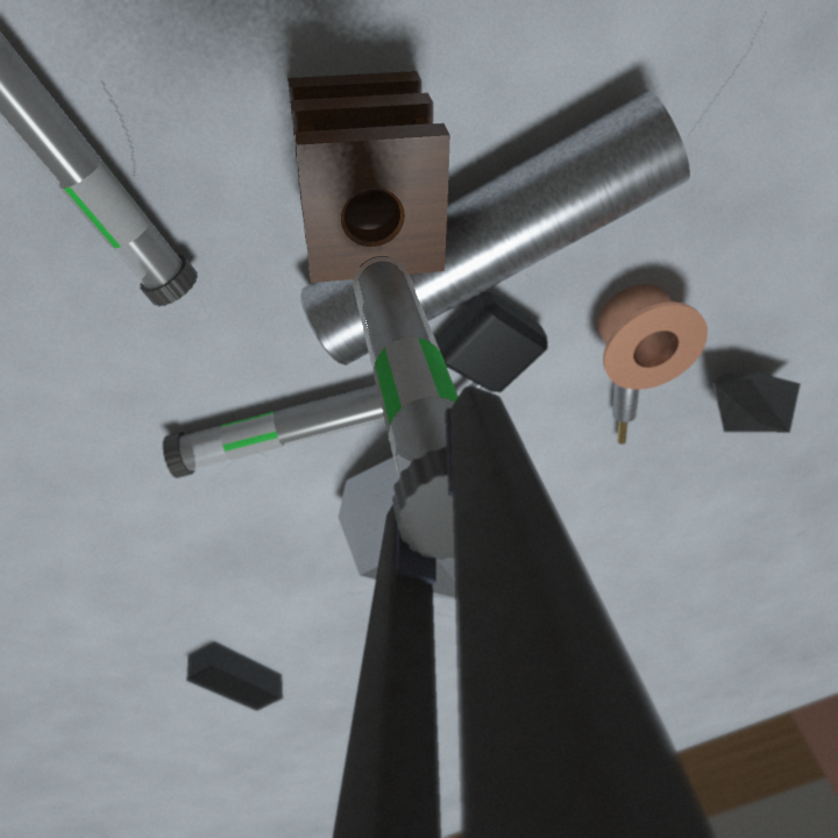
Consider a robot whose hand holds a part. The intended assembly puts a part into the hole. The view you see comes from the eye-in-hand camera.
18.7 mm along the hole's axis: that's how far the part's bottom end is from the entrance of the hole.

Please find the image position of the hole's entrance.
(372, 218)

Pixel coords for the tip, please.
(381, 281)

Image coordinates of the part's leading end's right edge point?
(405, 274)

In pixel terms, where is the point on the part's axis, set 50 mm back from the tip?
(416, 391)

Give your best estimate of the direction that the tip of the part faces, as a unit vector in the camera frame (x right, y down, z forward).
[-0.16, -0.56, 0.81]

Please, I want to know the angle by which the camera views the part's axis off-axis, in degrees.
25°

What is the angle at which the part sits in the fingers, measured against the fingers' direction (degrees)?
11°

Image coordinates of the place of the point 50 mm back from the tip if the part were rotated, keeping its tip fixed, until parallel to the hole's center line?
(417, 424)

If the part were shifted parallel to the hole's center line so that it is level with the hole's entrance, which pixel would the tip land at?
(371, 241)

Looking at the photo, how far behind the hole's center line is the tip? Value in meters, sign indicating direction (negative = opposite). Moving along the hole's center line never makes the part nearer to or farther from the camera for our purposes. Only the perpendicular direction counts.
0.0064

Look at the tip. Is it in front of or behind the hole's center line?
Behind

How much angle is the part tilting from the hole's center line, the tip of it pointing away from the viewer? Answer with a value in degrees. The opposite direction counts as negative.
9

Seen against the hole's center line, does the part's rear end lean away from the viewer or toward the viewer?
Toward
